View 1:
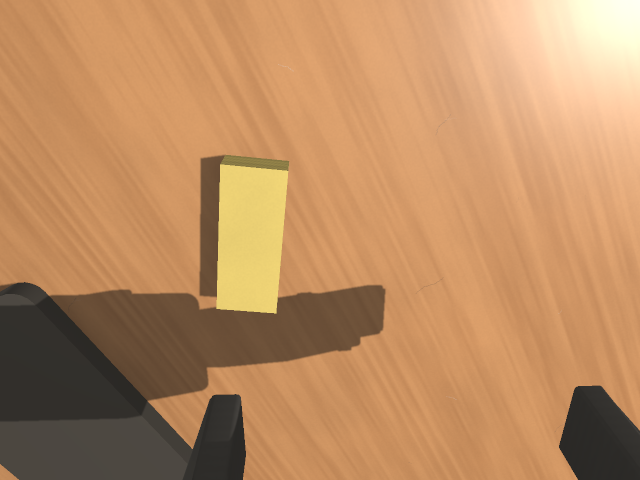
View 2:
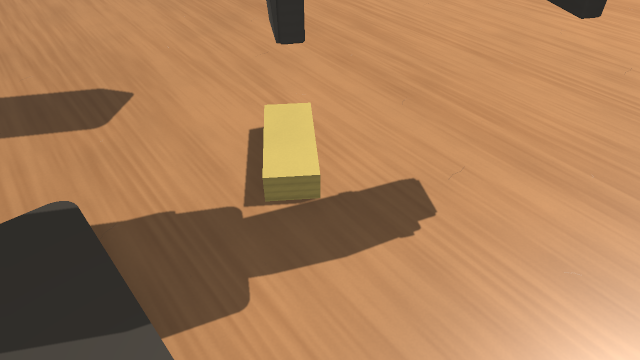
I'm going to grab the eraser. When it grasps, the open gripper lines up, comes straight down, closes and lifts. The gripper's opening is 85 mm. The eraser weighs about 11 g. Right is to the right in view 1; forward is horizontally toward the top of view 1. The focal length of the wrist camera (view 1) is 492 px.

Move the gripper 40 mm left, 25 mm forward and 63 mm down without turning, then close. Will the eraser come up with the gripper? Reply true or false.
true

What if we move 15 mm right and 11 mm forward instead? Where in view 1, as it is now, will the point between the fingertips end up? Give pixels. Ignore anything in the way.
(467, 387)

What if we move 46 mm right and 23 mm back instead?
(559, 478)
